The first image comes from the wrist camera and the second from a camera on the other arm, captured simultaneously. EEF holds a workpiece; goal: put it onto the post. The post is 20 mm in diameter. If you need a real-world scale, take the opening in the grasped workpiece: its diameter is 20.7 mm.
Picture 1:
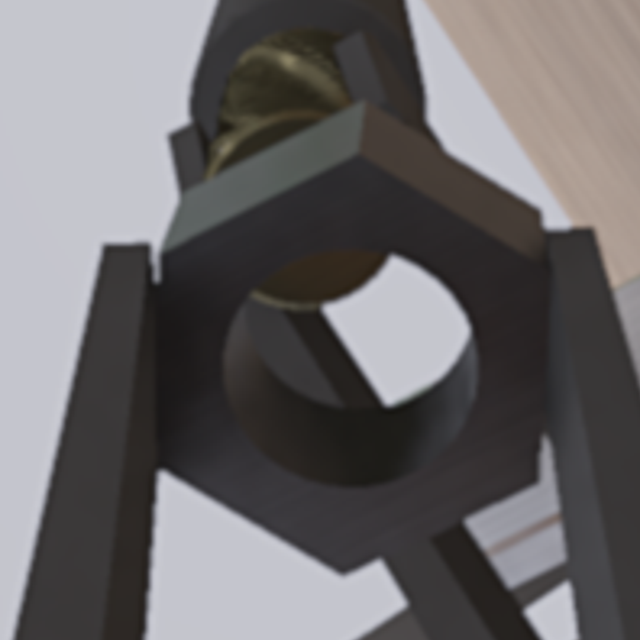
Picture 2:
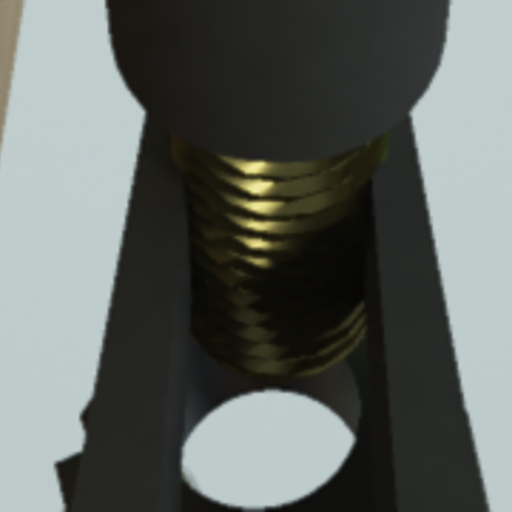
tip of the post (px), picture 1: (302, 212)
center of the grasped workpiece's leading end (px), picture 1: (358, 299)
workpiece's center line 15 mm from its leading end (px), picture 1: (351, 361)
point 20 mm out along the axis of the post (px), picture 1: (299, 272)
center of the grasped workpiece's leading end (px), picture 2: (258, 408)
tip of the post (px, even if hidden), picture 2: (277, 295)
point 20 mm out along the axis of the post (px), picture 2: (277, 385)
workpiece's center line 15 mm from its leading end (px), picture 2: (268, 472)
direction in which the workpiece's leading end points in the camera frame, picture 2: [-0.07, -0.68, -0.73]
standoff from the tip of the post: 11 mm
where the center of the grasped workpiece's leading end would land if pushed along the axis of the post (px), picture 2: (257, 360)
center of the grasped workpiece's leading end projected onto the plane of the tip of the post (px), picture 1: (356, 265)

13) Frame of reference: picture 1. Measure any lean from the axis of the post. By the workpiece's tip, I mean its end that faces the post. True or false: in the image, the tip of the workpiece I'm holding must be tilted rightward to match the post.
False

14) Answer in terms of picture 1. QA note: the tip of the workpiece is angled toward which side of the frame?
Right

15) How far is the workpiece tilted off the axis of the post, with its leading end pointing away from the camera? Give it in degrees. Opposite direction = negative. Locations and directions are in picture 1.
-3

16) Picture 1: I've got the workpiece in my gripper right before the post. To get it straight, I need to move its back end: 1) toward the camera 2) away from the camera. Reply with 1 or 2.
1

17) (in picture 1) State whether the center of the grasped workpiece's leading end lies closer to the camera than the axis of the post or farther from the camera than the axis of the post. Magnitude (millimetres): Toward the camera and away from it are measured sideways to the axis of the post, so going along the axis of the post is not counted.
farther, 5 mm

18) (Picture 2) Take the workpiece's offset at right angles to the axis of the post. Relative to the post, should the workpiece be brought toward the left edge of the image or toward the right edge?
It should be brought toward the right edge.

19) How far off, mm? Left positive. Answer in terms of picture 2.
2 mm
